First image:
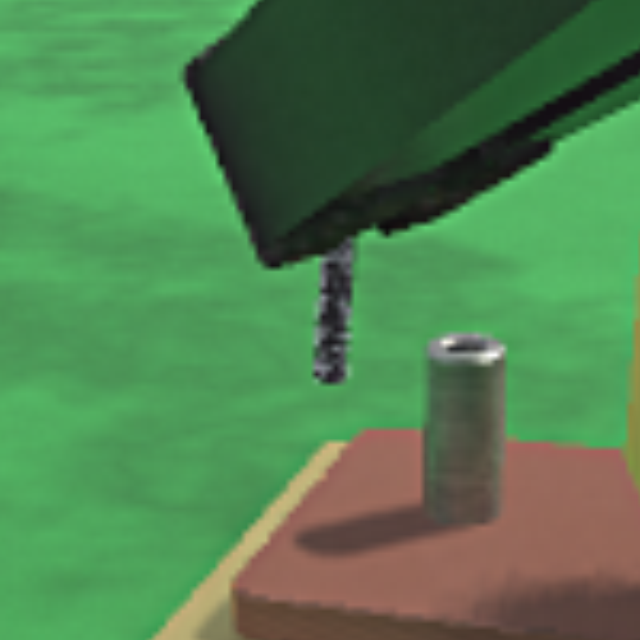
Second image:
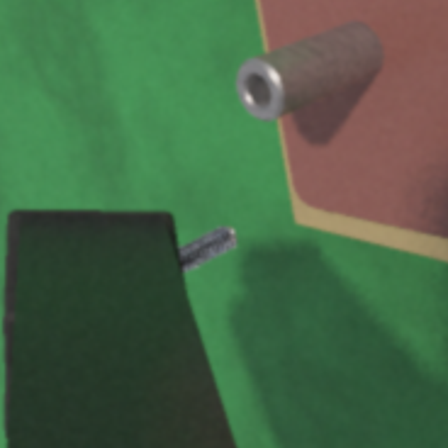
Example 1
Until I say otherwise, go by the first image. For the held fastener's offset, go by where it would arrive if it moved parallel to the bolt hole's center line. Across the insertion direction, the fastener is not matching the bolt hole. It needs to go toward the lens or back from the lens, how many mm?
Back from the lens, 15.5 mm.
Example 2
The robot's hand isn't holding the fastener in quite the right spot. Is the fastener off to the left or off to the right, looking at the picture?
It's off to the left.
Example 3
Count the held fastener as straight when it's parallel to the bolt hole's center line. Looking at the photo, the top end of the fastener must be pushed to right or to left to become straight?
left
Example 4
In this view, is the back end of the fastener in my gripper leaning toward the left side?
No
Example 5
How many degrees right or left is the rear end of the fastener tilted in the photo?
4° right.
